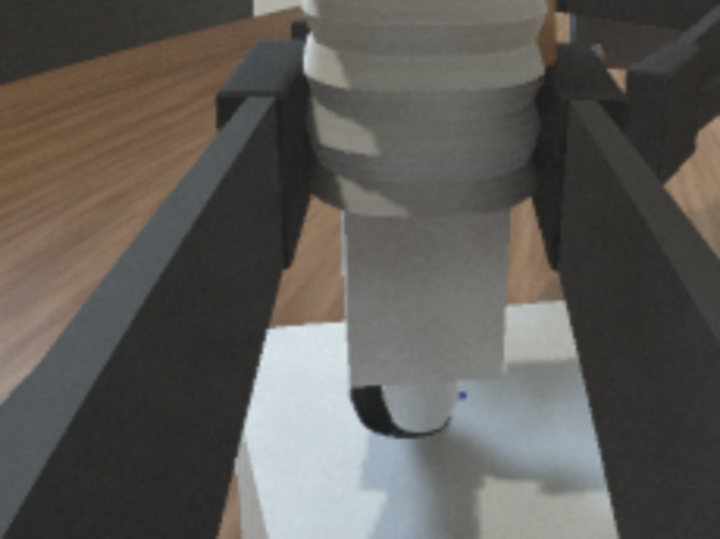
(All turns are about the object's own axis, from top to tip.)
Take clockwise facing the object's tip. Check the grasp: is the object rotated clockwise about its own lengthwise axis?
Yes
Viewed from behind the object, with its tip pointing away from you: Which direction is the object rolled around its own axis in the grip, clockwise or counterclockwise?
Counterclockwise
